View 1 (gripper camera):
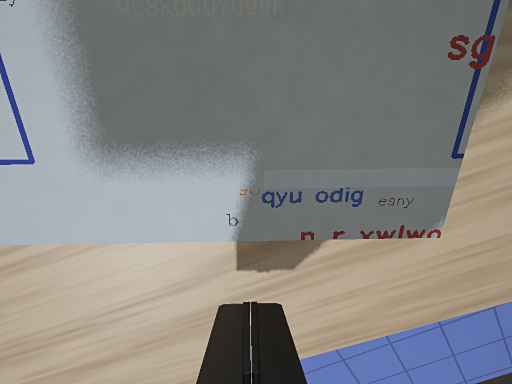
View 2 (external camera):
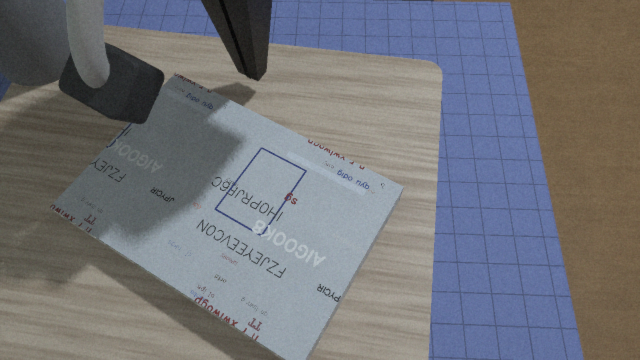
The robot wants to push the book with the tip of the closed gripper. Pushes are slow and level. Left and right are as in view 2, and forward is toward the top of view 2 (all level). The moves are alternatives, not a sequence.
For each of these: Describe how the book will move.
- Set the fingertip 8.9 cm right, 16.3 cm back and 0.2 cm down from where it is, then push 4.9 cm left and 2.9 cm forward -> It slides along with almost no turn.
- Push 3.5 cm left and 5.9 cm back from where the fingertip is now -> It slides, and turns counterclockwise by about 15° (seen from above).
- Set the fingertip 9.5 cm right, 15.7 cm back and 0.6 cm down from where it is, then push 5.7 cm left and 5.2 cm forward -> It slides, and turns counterclockwise by about 10° (seen from above).
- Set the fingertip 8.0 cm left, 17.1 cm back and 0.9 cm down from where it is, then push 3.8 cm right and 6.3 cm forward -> It slides, and turns clockwise by about 10° (seen from above).
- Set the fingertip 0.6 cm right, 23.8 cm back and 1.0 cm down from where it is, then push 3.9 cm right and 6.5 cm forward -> It slides, and turns counterclockwise by about 15° (seen from above).
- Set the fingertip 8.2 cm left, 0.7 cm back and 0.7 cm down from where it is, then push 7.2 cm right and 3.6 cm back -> It slides, and turns clockwise by about 20° (seen from above).
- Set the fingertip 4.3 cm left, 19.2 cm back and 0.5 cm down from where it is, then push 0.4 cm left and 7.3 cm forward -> It slides, and turns clockwise by about 15° (seen from above).
